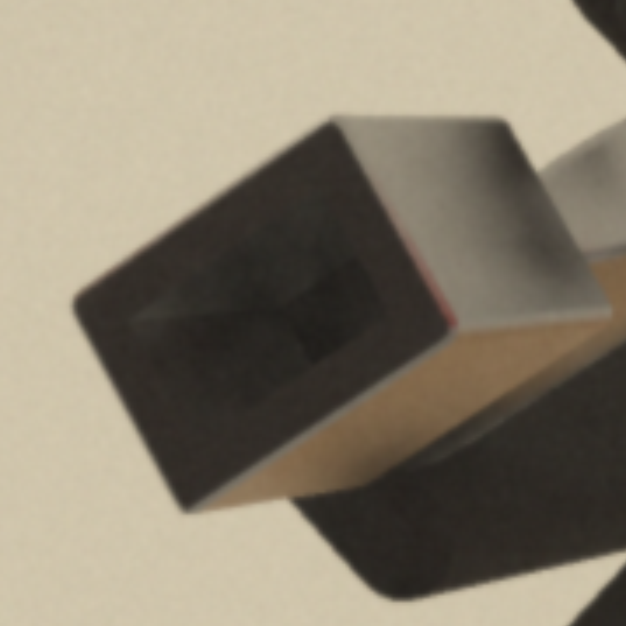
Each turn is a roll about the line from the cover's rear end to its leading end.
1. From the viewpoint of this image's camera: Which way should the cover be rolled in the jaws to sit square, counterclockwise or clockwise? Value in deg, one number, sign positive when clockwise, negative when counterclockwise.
-14
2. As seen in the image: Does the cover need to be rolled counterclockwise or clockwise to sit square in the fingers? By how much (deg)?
Counterclockwise, 14°
